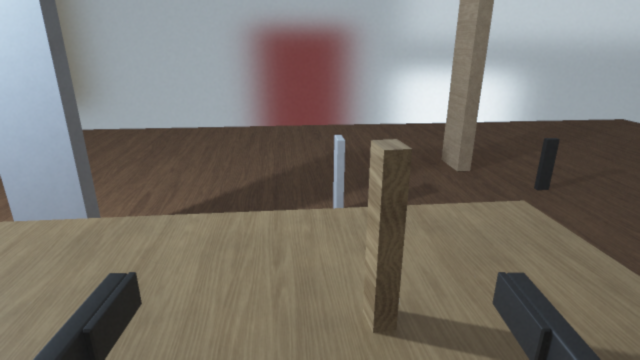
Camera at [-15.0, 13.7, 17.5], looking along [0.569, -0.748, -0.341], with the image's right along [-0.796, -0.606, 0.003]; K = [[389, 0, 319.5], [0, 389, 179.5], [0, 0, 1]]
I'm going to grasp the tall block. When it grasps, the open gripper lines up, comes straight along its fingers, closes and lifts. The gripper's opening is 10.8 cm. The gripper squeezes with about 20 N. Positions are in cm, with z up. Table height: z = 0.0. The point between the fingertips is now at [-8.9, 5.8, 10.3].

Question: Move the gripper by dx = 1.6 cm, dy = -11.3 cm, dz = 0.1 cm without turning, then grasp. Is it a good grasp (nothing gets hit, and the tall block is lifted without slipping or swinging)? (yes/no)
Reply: no
